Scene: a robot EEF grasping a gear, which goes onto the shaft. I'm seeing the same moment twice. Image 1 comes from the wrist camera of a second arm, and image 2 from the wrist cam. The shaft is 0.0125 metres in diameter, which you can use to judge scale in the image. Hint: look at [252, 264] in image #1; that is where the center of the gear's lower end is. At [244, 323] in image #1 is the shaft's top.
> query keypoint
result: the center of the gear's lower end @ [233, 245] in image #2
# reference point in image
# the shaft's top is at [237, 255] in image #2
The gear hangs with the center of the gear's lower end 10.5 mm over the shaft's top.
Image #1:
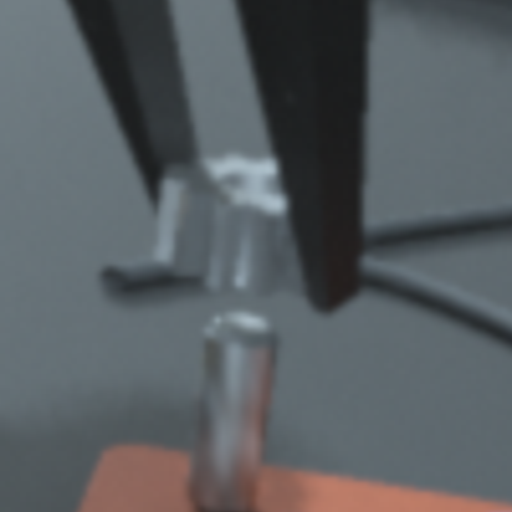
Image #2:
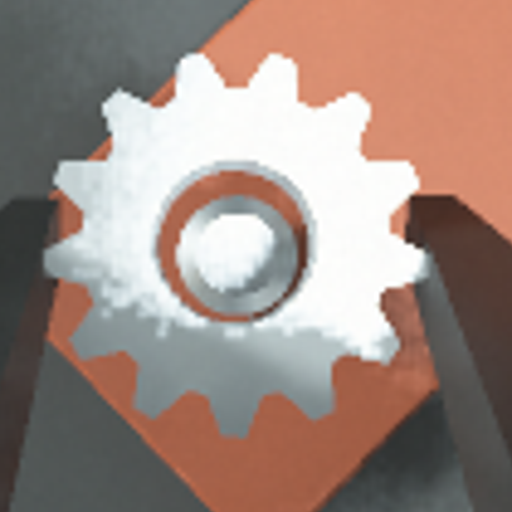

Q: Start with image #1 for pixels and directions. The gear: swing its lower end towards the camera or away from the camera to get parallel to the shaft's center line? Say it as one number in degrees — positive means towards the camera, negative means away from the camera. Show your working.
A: If it were straight, the gear would be seen about 73° from end-on
It's seen about 73° from end-on
Its rear end leans 73 - 73 = 0°
Answer: 0
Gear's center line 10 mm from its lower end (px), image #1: [260, 208]
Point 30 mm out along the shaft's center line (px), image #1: [266, 154]
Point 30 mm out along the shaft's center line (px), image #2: [242, 247]
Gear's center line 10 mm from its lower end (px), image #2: [234, 242]
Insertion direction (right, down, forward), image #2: [0.02, 0.13, 0.99]
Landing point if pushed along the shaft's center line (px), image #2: [233, 248]
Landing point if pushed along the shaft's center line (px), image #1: [245, 322]
